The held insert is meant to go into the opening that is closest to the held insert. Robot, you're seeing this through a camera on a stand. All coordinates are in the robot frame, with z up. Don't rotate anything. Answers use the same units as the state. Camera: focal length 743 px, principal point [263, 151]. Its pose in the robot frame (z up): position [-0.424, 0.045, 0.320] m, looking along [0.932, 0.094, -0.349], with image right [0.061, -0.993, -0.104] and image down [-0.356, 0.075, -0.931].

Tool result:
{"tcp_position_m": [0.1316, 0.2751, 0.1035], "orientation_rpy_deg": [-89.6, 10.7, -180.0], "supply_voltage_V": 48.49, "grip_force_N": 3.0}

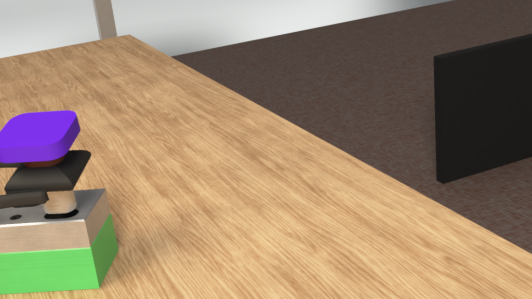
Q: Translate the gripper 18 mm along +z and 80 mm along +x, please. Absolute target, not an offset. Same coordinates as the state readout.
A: [0.2116, 0.2751, 0.1215]
